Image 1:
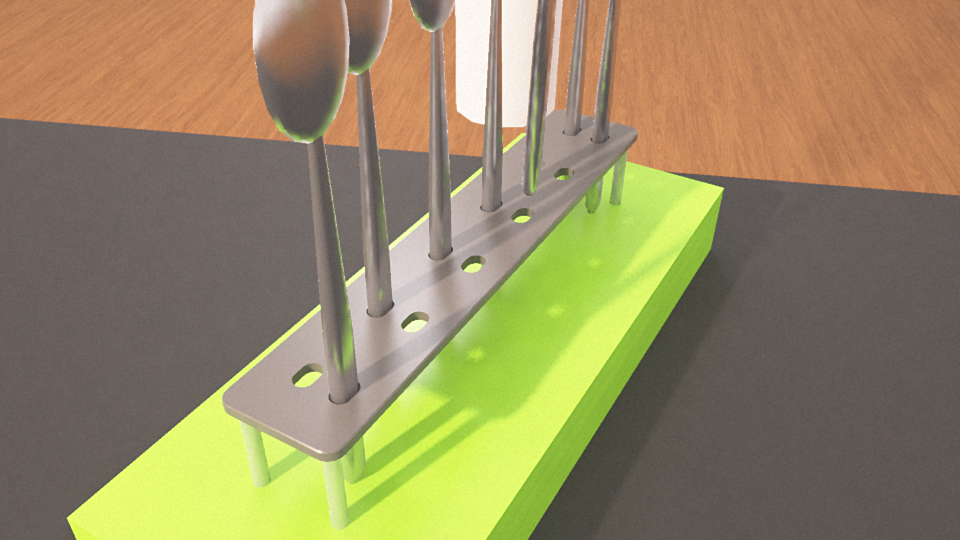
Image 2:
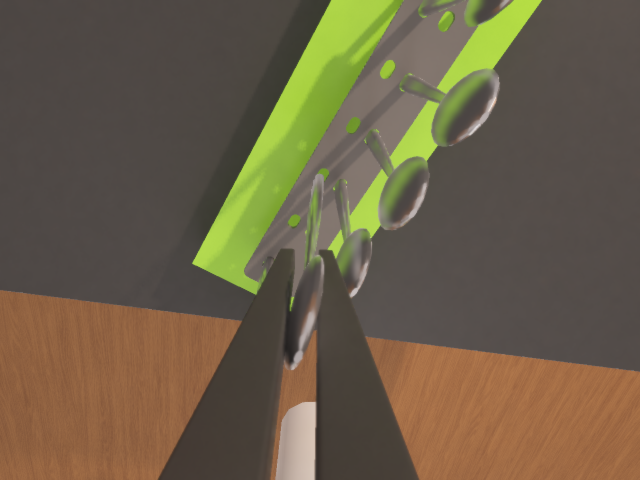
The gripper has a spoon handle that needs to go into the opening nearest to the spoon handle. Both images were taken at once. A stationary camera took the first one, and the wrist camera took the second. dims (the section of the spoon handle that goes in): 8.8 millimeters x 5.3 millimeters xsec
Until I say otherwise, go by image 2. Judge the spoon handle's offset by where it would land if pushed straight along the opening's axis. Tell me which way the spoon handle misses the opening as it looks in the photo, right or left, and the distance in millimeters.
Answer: Left, 2.1 millimeters
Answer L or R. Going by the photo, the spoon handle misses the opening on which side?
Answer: L
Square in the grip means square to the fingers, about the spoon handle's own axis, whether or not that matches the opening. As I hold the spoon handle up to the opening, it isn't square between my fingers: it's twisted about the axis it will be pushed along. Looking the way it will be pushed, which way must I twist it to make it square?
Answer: Counterclockwise
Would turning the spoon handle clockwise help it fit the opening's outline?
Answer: Yes.
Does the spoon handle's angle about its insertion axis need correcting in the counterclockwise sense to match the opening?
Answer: No.
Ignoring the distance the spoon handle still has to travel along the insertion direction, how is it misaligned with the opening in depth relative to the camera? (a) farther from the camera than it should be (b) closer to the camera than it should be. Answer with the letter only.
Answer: b
